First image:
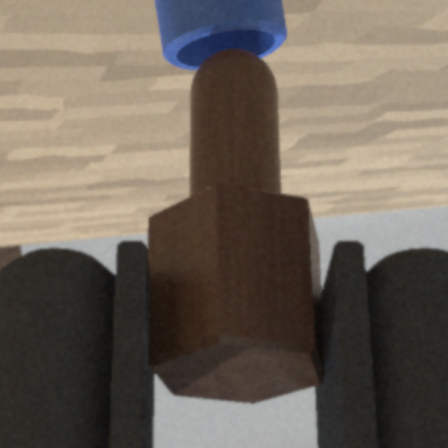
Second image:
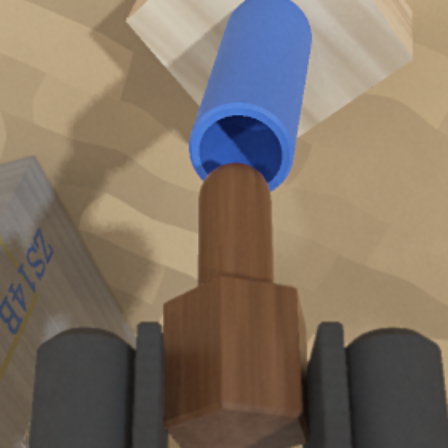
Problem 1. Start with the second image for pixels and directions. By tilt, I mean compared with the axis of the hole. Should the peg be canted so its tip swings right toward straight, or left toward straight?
Right

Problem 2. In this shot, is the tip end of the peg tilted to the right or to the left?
It's tilted to the left.

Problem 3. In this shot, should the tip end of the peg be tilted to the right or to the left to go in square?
It should be tilted to the right.

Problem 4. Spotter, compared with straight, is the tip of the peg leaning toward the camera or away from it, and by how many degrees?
Toward the camera, 18°

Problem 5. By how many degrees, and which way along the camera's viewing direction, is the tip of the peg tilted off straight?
18° toward the camera

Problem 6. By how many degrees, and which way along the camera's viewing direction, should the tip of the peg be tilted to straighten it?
18° away from the camera

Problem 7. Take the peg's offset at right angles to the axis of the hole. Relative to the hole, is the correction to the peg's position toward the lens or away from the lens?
Toward the lens

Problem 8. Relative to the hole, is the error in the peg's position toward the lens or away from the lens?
Away from the lens
